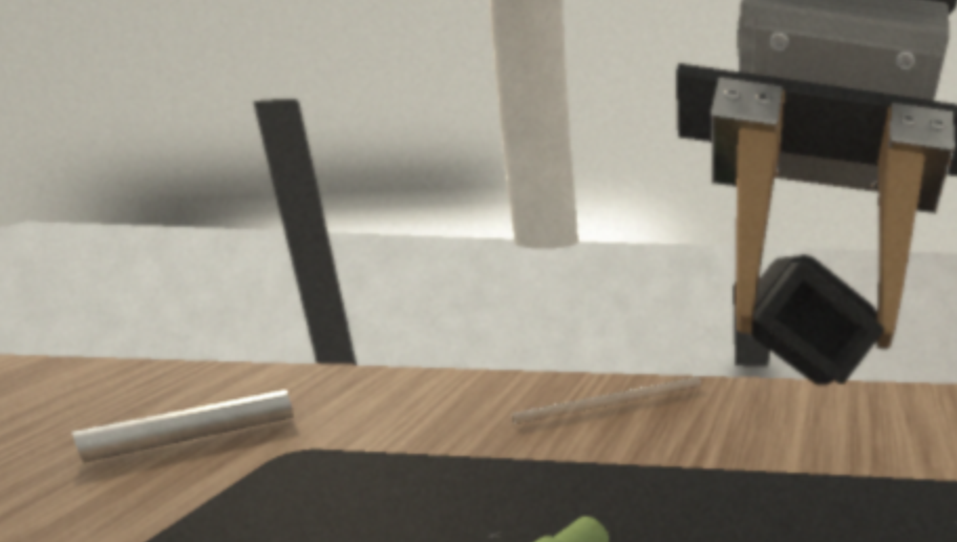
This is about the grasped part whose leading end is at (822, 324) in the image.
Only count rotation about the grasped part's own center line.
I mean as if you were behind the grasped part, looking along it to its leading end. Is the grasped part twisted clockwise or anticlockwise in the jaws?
anticlockwise

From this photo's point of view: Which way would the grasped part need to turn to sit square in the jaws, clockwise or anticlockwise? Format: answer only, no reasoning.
anticlockwise

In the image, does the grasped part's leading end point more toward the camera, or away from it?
toward
